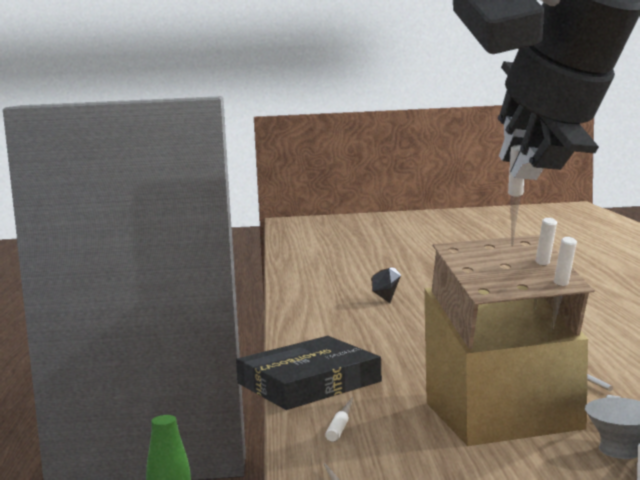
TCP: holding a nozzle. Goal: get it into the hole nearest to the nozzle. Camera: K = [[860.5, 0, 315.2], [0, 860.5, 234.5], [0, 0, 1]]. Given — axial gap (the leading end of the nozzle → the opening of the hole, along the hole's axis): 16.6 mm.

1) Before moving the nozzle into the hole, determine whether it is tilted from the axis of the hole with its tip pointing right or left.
right

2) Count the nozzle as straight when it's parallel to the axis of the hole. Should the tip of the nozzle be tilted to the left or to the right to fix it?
The tip should be tilted to the left.

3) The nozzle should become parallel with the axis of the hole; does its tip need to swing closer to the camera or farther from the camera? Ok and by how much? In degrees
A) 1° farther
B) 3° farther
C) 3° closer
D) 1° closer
B

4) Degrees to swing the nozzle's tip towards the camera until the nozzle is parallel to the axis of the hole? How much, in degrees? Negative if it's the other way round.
-3
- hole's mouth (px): (505, 266)
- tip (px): (512, 246)
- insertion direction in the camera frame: [-0.03, 0.88, 0.48]
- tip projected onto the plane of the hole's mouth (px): (509, 265)
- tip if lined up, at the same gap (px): (508, 247)
